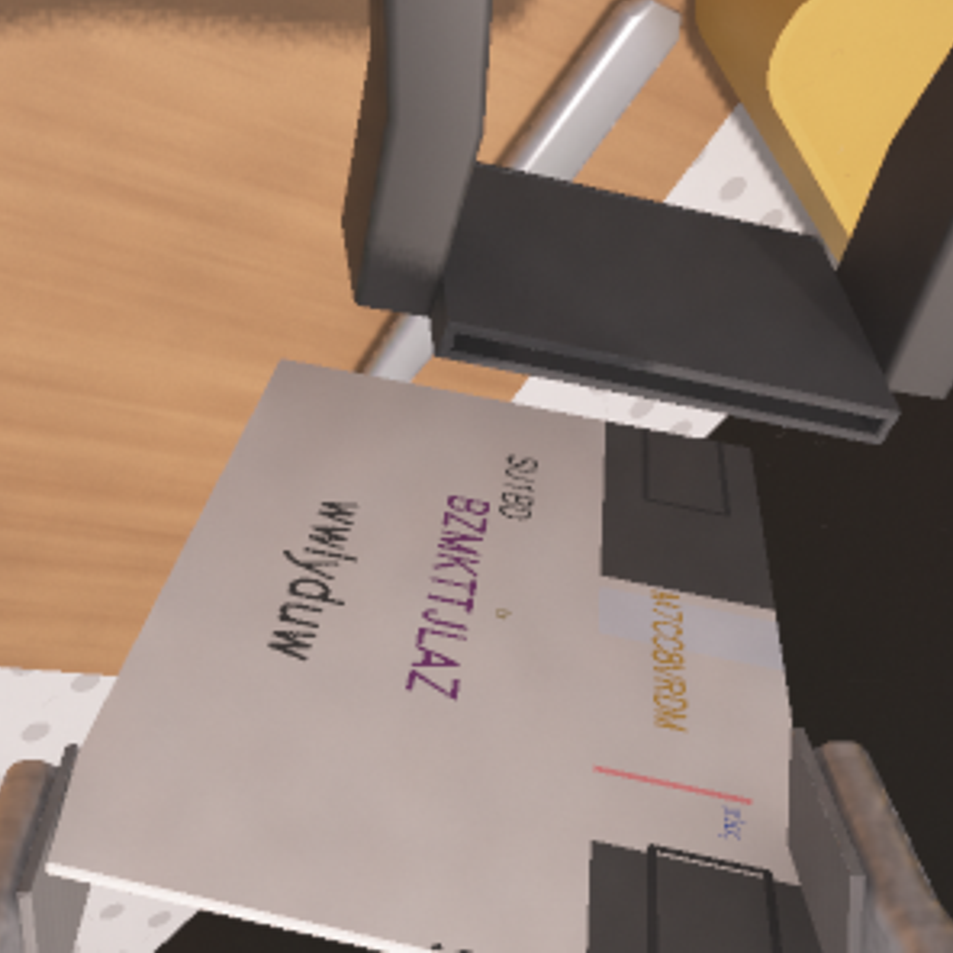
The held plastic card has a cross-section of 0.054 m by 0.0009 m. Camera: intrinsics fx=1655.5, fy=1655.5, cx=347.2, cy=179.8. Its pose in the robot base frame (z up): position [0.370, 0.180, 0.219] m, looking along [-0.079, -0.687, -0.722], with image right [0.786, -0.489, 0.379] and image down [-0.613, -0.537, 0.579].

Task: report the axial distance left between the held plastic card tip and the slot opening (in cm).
0.82
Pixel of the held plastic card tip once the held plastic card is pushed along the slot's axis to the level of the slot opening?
[502, 358]
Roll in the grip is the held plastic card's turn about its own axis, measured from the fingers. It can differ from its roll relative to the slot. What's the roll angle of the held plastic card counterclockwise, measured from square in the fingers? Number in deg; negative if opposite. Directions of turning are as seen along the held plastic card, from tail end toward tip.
-10
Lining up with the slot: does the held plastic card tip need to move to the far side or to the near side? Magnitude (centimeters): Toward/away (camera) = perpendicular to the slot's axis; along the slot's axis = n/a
1.06 cm to the far side
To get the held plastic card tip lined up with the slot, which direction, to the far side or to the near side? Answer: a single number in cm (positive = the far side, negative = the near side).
1.06
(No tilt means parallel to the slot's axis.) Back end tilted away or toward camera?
toward
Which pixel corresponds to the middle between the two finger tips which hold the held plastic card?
[433, 806]
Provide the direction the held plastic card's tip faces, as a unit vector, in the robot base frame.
[0.23, -0.57, -0.79]
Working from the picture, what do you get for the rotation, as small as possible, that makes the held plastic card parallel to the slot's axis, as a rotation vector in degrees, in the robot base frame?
[20, 1, 5]
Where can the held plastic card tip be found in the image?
[511, 405]
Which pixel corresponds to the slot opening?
[673, 387]
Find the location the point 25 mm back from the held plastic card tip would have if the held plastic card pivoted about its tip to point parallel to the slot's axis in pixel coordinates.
[541, 571]
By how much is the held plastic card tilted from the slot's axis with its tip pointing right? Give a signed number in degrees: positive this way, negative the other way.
7
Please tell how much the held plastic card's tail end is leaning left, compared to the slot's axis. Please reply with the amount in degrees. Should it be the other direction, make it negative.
7
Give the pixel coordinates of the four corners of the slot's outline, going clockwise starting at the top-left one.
[457, 335], [885, 421], [875, 436], [450, 351]
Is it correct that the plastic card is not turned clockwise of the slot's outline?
Yes
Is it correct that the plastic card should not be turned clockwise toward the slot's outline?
No
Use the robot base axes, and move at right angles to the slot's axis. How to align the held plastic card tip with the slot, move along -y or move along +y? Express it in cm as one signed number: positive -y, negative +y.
1.49
